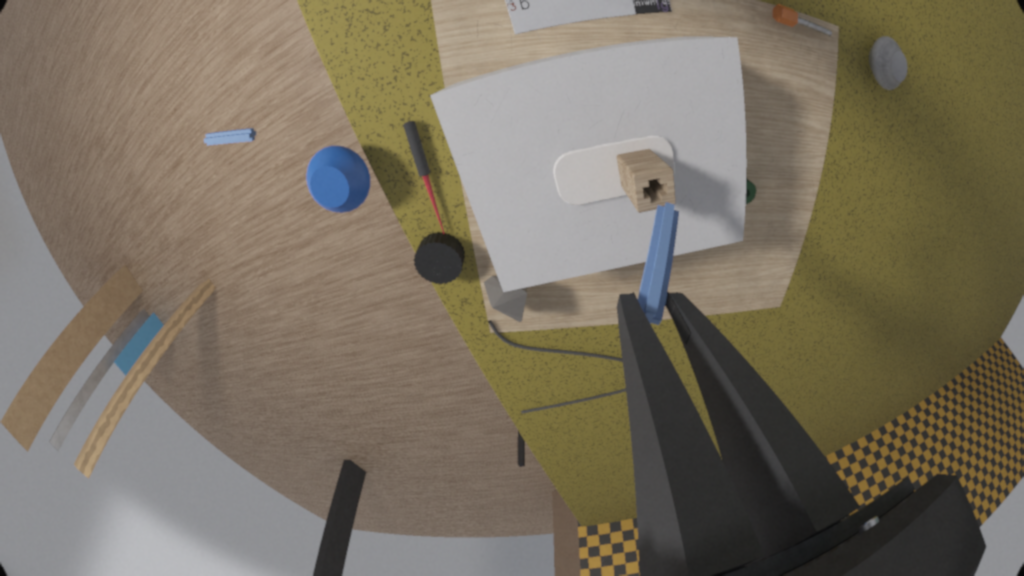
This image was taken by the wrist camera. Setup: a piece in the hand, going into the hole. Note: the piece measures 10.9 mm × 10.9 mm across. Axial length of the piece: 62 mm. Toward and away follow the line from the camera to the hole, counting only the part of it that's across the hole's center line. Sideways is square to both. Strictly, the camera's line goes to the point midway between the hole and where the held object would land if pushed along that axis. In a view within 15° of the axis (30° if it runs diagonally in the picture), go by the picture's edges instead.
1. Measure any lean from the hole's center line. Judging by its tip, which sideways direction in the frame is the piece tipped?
Right
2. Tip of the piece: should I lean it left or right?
Left.
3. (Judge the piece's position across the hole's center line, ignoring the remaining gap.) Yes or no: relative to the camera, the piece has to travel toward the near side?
Yes
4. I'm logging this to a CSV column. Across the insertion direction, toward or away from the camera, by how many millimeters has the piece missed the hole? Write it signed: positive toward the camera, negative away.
-11.2
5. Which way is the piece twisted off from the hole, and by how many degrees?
Clockwise, 16°
